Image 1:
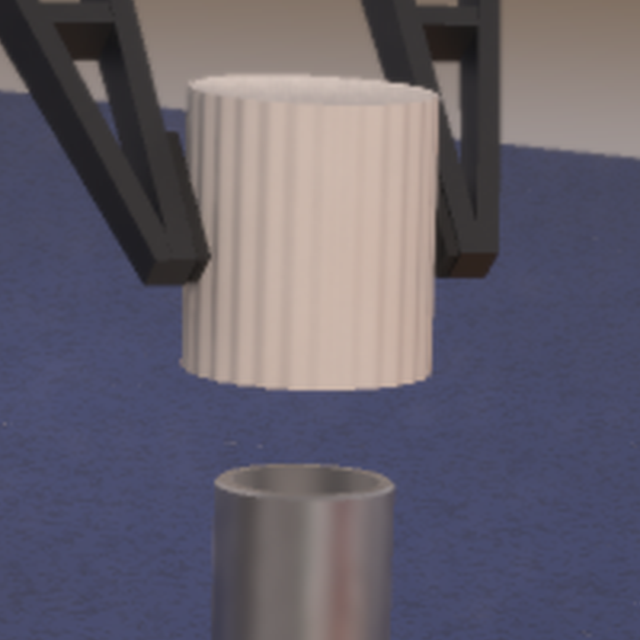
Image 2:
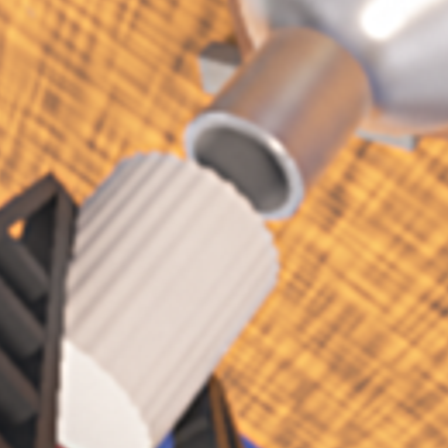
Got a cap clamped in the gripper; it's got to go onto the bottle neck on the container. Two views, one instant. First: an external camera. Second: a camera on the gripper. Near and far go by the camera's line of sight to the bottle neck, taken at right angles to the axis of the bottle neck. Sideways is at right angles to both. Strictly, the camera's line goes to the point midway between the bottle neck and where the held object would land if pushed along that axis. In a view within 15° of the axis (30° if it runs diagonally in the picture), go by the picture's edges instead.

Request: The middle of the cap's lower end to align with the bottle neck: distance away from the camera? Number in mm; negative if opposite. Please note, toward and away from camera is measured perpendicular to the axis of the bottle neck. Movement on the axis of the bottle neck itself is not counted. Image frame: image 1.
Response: 0.0

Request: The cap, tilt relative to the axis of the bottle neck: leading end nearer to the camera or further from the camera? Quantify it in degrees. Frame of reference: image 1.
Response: 0°
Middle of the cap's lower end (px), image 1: (307, 368)
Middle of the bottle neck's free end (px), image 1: (305, 480)
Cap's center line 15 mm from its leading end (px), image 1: (310, 224)
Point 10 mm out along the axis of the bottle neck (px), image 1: (307, 385)
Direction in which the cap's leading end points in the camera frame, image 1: [-0.07, 0.98, 0.19]
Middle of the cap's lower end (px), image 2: (193, 228)
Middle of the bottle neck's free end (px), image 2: (241, 170)
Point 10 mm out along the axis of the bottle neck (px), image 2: (201, 220)
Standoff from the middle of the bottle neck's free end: 11.7 mm
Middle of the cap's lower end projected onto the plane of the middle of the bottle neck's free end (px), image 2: (240, 169)
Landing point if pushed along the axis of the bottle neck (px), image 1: (304, 480)

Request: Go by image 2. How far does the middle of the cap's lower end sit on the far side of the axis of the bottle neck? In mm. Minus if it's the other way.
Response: 0.0
